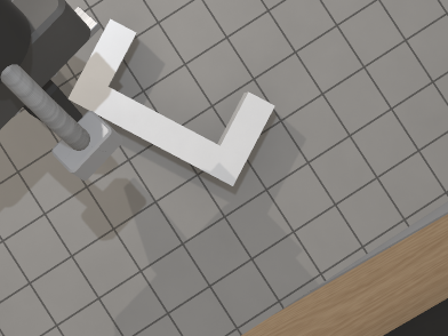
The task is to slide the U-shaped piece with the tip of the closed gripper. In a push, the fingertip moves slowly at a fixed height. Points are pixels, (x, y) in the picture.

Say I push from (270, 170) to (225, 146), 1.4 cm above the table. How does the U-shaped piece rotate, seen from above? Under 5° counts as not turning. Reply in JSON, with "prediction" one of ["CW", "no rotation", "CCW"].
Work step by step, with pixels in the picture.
In the picture, it goes mostly left.
The center of mass is at (164, 113).
The push's line passes through the center of mass.
Pushing left, through the center of mass, slides it with almost no turn.
Answer: {"prediction": "no rotation"}
